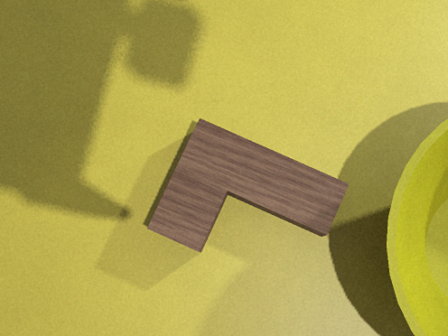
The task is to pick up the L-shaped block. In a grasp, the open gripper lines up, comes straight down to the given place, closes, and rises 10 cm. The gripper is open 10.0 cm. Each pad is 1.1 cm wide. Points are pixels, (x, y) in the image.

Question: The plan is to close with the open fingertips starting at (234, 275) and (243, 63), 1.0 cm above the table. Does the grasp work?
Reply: Yes
